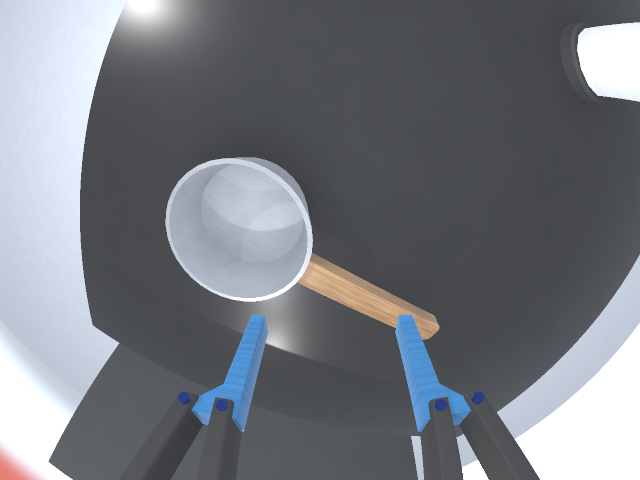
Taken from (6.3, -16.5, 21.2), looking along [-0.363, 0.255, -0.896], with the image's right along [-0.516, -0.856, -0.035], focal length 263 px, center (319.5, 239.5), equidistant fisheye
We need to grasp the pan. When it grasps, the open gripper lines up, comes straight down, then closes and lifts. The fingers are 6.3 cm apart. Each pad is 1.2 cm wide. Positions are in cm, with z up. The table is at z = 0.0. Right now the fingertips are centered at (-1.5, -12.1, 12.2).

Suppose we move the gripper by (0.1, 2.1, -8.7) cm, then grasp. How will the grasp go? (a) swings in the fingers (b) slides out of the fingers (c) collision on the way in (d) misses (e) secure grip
a
